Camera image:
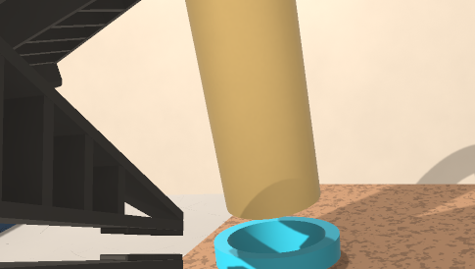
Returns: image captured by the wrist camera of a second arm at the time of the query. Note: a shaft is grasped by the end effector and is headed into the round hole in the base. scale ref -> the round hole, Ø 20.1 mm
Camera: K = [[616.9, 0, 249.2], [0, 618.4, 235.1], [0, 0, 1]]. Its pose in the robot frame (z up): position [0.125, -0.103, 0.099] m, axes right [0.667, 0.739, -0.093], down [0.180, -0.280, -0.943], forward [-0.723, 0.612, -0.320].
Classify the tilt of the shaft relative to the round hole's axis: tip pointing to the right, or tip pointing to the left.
right
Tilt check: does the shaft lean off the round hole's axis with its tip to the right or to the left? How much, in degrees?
right, 4°
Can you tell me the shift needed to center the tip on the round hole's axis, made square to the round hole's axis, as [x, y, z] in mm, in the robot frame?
[0.0, -0.1, 0.0]
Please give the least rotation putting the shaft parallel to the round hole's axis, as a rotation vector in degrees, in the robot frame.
[-8, -2, 0]
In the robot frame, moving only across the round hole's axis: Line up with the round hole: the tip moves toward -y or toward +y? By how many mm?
0 mm
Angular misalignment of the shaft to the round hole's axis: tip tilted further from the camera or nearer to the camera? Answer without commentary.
further
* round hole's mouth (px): (276, 235)
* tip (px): (273, 199)
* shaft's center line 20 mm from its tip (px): (257, 100)
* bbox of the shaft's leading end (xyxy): [226, 181, 320, 219]
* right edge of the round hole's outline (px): (325, 231)
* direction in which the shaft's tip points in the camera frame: [0.17, 0.89, 0.42]
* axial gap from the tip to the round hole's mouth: 8 mm
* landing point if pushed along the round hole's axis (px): (276, 235)
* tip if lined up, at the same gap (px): (273, 199)
